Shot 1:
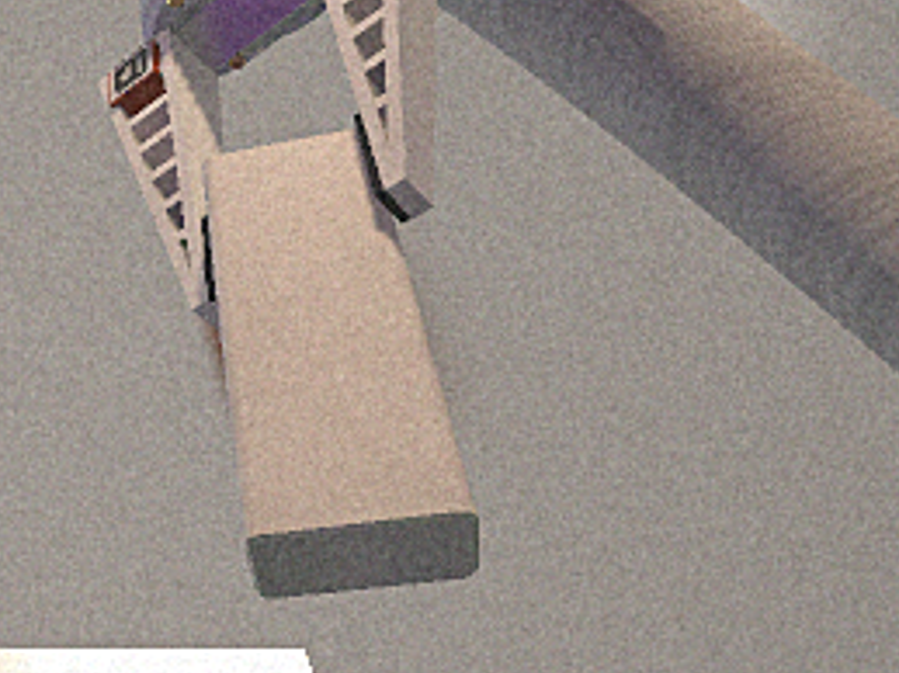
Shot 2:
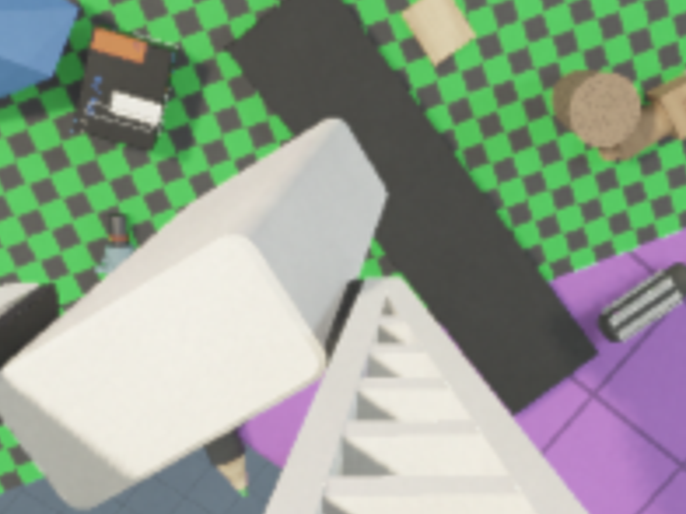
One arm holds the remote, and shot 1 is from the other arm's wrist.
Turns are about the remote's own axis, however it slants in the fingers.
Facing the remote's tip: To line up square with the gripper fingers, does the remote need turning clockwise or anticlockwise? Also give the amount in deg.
anticlockwise, 29 deg

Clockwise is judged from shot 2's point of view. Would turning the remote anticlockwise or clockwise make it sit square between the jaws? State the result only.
clockwise
